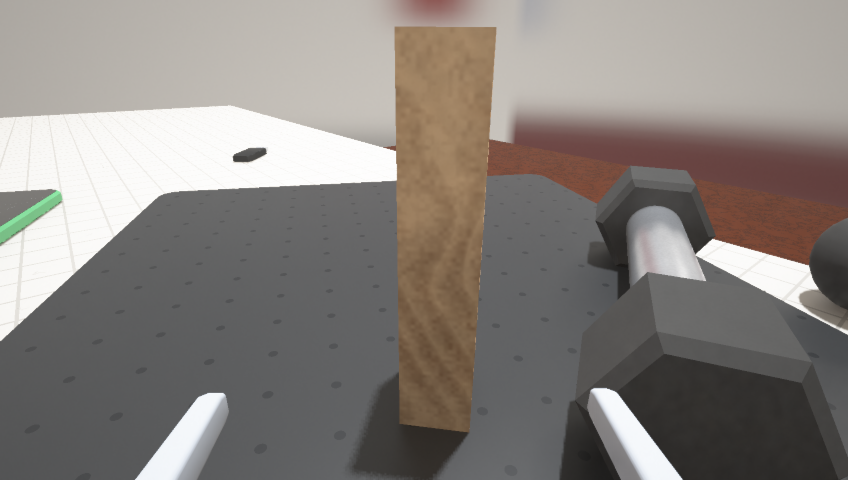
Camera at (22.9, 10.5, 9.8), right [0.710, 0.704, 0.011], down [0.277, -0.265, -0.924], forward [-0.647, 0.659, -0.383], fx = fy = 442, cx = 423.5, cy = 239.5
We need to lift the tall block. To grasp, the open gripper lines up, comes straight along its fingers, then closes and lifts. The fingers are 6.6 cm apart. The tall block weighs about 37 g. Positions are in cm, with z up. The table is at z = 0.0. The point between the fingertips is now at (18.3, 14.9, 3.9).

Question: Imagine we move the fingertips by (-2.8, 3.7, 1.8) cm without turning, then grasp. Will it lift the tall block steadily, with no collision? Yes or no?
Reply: Yes

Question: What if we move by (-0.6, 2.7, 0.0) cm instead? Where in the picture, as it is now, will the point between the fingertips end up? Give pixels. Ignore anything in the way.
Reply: (476, 328)

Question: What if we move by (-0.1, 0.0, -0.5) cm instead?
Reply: (406, 419)
